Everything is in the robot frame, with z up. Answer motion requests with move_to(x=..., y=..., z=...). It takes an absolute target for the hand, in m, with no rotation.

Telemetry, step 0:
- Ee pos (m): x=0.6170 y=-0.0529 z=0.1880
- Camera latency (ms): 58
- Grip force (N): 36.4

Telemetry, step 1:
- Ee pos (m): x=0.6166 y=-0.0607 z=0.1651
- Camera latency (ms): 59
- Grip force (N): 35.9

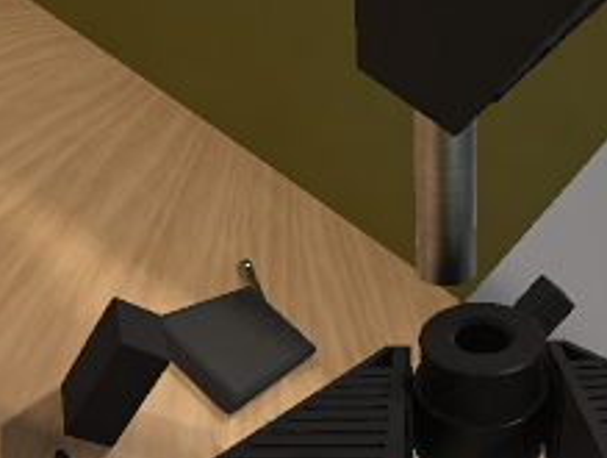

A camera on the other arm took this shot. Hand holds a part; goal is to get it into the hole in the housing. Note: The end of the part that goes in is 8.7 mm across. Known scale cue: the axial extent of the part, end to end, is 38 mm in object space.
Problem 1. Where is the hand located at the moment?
x=0.6166 y=-0.0607 z=0.1651

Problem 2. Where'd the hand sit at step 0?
x=0.6170 y=-0.0529 z=0.1880

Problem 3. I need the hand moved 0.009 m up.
move_to(x=0.6166, y=-0.0607, z=0.1741)
